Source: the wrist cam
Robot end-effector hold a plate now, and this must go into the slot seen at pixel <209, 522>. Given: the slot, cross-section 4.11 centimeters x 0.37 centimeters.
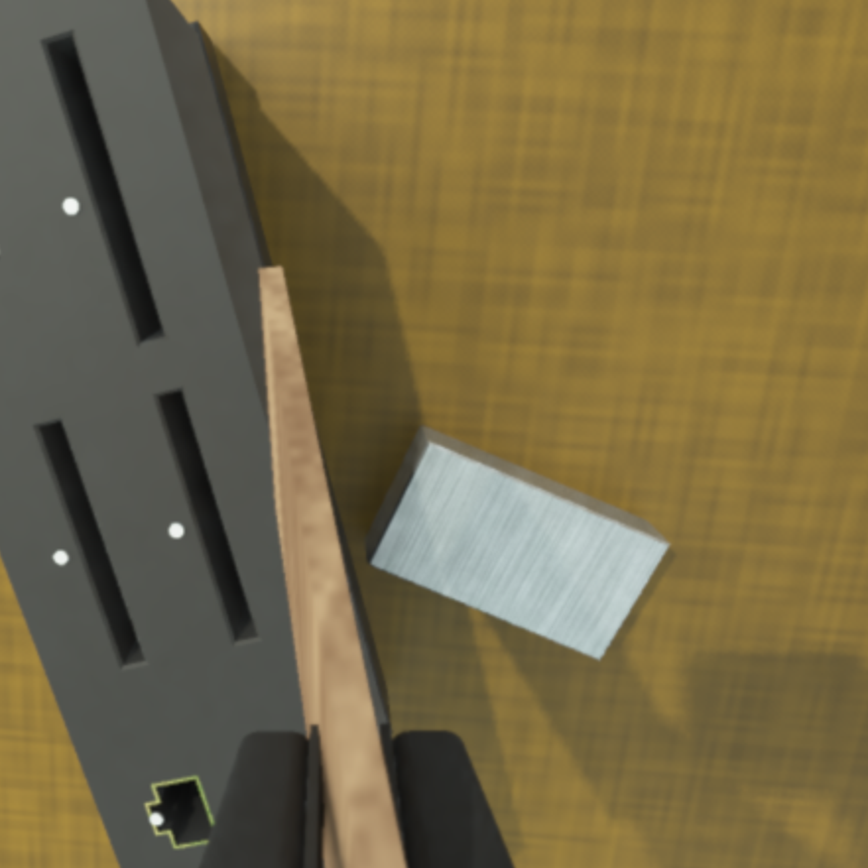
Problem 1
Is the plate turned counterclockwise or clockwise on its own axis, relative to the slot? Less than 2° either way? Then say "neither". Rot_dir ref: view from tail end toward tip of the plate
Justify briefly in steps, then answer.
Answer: Across its tip, its midline runs from (268, 402) to (287, 400)
Matched to the slot, that would run from (268, 403) to (287, 398)
So it's rolled about 12° clockwise
Final answer: clockwise
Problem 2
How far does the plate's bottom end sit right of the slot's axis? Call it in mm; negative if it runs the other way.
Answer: 3.3
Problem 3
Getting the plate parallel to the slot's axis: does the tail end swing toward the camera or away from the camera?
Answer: toward
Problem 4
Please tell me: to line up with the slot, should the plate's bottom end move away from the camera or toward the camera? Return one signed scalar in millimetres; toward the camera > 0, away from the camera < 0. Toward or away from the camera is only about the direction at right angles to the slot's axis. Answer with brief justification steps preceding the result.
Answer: Tip at (278, 401), slot at (209, 522)
Gap along the axis ≈ 13.0 mm
Pushed straight in, it lands at (284, 379)
Its miss has a component of 160.1 px toward the camera
Scale that way ≈ 6.47 px/mm
Offset = 160.1 / 6.47 = 24.7 mm
Final answer: -24.7
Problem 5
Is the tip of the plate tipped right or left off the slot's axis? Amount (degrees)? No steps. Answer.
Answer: left, 18°
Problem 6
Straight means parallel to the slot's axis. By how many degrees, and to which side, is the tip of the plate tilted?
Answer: 18° to the left
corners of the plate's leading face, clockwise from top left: (258, 267), (281, 265), (292, 501), (275, 503)
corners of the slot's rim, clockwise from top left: (156, 397), (181, 390), (257, 638), (235, 643)
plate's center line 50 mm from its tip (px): (347, 832)
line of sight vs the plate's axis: 43°
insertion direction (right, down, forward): [0.05, -0.24, 0.97]
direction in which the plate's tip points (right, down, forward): [-0.12, -0.67, 0.73]
